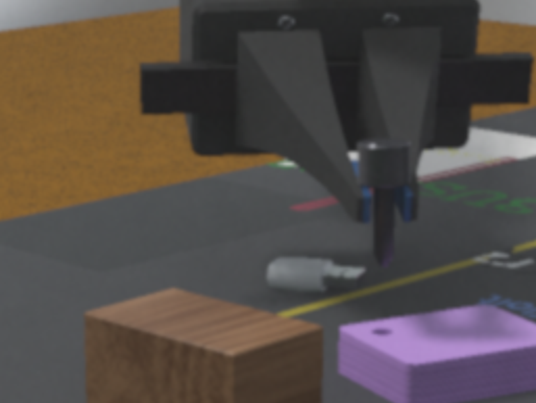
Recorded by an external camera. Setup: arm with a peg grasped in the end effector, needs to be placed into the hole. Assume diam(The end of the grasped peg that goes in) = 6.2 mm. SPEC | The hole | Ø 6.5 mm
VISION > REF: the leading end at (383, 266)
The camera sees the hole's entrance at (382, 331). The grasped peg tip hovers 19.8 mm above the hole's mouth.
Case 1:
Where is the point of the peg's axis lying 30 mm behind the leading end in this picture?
(384, 164)
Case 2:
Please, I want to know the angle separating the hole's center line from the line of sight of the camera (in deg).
73°
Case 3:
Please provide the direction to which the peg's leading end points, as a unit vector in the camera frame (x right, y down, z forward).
[0.03, 0.97, 0.26]
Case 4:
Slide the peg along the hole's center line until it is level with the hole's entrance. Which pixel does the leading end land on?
(382, 331)
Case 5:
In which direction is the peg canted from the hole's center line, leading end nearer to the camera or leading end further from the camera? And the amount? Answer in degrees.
nearer, 3°
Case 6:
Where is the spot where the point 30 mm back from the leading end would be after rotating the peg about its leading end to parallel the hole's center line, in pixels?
(385, 165)
